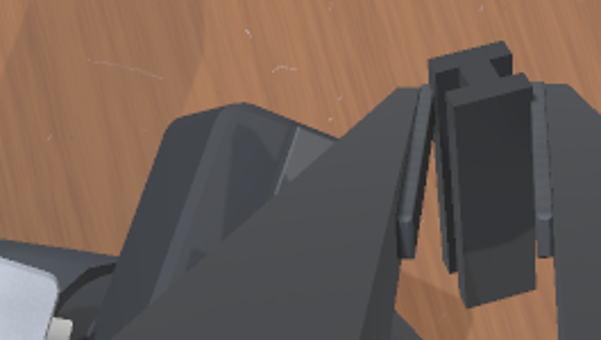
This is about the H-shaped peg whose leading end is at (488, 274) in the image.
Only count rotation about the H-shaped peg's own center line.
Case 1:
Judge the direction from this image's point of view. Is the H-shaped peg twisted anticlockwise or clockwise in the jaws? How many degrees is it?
anticlockwise, 20 degrees

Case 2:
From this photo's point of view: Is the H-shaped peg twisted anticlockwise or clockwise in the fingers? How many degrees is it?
anticlockwise, 20 degrees
